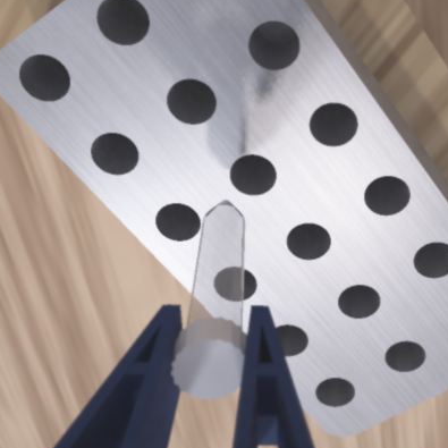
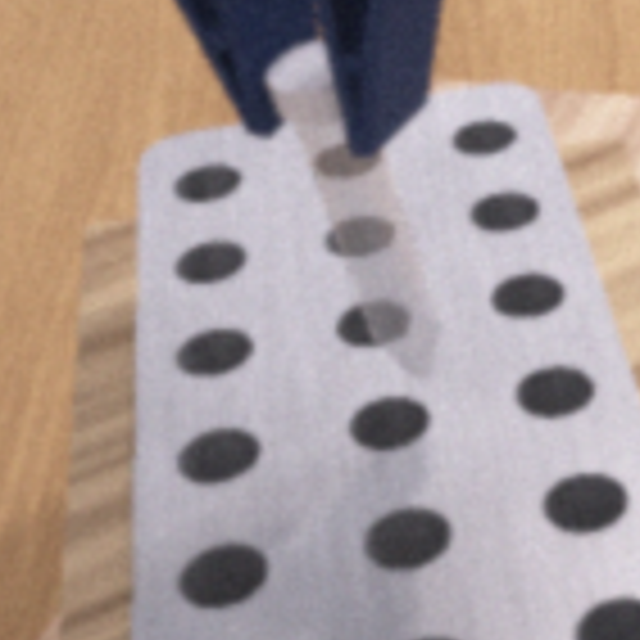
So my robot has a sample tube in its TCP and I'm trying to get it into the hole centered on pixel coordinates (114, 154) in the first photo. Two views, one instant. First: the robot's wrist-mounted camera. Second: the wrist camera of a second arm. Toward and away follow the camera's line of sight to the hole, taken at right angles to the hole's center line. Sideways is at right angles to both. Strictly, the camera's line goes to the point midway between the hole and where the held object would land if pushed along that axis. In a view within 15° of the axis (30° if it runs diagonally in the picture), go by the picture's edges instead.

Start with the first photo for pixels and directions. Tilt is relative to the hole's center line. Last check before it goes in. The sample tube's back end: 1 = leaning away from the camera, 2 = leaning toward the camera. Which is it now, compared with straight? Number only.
2

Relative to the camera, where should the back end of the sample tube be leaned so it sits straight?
Away from the camera

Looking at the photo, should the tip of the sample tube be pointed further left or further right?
It should be pointed further right.

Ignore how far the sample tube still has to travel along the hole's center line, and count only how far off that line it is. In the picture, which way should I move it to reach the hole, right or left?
left

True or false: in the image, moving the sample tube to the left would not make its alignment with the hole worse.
True

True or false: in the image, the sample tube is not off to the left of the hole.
True
